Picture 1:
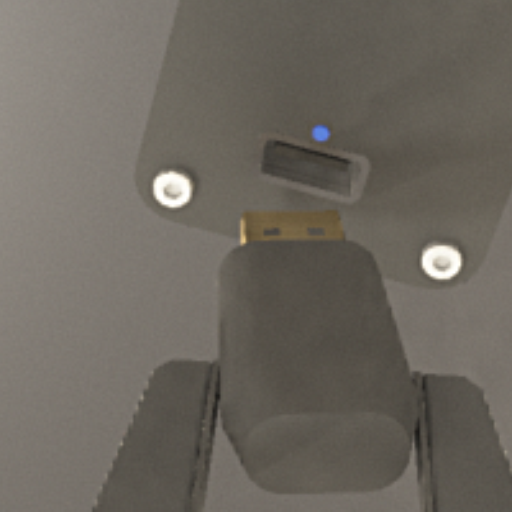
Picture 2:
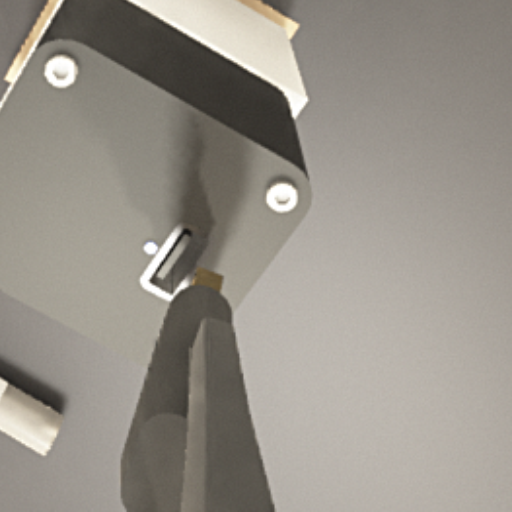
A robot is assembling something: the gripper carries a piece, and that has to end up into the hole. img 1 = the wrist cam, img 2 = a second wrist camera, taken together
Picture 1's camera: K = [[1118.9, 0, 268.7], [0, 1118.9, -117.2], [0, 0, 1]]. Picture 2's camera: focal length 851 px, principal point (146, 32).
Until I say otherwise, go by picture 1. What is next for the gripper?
Swing the piece's rear end 7° to the left and 8° further from the camera, pivoting on its leading end. Roll it 14° clockwise, as seen from its rear end. Move the piece 2.0 mm to the right and 4.6 mm nearer to the camera. Then push it straight in.
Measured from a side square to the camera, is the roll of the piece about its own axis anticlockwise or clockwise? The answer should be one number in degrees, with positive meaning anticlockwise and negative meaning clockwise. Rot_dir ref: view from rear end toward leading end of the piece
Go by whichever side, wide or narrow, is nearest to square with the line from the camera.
-10
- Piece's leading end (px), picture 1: (290, 227)
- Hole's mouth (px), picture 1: (309, 167)
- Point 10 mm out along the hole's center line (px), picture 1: (307, 212)
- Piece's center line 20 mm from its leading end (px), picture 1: (304, 315)
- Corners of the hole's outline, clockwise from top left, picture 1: (267, 137), (362, 163), (351, 196), (256, 171)
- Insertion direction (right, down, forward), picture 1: [0.06, -0.30, 0.95]
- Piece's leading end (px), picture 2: (199, 302)
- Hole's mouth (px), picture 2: (178, 261)
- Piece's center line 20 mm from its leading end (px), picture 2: (185, 368)
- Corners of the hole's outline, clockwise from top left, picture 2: (184, 226), (210, 241), (172, 296), (146, 282)
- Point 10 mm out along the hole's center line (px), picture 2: (176, 297)
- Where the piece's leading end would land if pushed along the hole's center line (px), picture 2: (199, 279)
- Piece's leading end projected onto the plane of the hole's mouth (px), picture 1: (292, 197)
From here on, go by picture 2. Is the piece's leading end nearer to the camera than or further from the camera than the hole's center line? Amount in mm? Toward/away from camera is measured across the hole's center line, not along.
3.3 mm further
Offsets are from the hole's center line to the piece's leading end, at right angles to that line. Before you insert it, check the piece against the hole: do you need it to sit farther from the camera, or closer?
Closer
